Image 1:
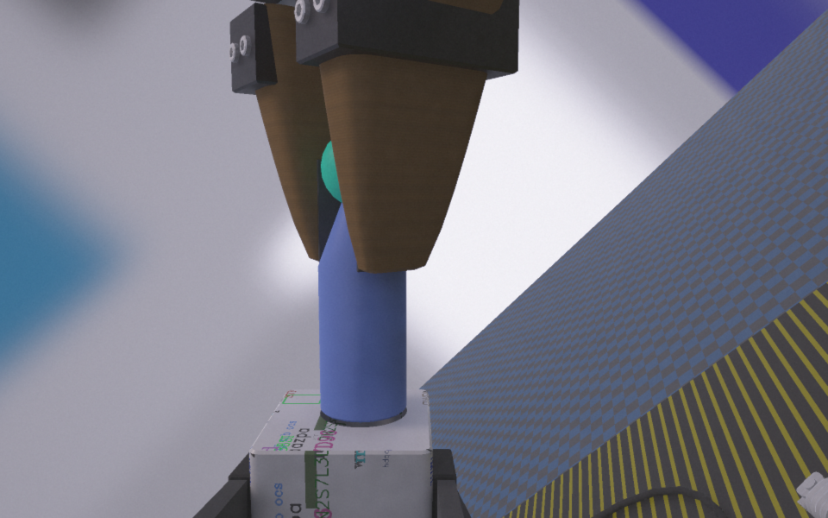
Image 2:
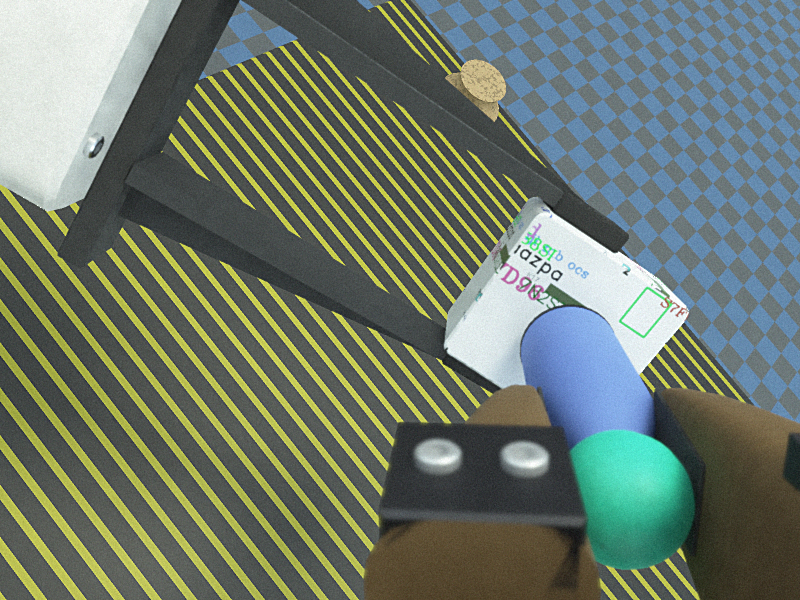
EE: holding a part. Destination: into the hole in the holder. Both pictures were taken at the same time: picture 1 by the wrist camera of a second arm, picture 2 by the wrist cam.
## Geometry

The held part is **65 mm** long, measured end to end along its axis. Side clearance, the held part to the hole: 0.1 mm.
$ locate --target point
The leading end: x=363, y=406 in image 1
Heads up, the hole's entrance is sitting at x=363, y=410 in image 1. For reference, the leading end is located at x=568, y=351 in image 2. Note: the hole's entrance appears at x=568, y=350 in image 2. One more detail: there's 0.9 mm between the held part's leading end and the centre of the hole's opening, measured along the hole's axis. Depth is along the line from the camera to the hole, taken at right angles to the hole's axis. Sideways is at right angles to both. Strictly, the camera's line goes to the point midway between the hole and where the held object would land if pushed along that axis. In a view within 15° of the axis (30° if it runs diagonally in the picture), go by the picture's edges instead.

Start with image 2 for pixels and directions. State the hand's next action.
It's lined up and straight, so guide it straight in.
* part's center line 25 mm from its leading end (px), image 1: x=362, y=302
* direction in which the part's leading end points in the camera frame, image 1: [0.00, 0.99, 0.11]
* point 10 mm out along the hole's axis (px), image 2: x=574, y=367
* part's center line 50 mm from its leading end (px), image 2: x=614, y=476
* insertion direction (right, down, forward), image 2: [0.10, -0.28, 0.95]
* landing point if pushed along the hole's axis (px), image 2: x=568, y=350
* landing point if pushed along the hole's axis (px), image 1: x=363, y=410
